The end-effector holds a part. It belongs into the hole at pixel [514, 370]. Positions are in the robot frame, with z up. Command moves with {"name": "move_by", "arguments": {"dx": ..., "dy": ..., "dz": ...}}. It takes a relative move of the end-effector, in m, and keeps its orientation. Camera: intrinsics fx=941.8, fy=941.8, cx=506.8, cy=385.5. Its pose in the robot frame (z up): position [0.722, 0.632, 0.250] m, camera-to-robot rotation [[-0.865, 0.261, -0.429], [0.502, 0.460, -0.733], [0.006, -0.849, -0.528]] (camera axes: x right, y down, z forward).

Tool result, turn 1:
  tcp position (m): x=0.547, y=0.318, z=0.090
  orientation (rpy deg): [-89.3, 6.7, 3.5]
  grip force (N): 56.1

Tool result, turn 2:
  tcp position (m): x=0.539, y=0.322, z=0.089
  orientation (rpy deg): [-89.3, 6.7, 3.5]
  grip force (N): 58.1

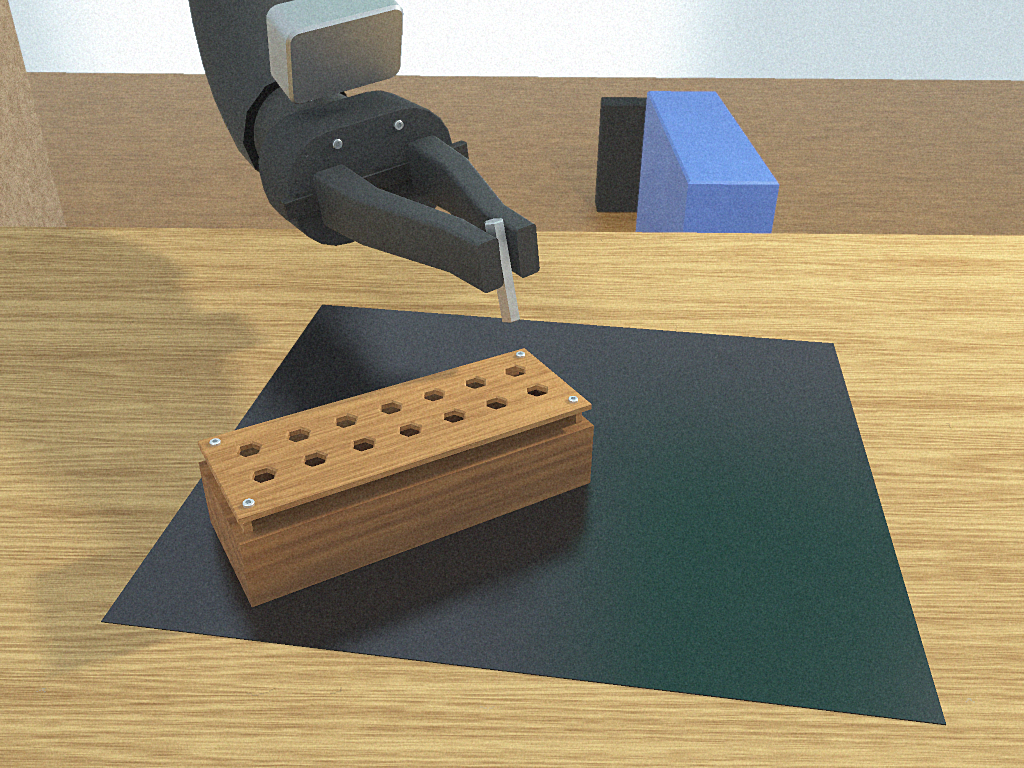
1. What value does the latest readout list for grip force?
58.1 N
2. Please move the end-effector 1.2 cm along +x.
{"name": "move_by", "arguments": {"dx": 0.012, "dy": 0.000, "dz": 0.000}}
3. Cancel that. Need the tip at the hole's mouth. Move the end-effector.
{"name": "move_by", "arguments": {"dx": 0.004, "dy": 0.011, "dz": -0.019}}
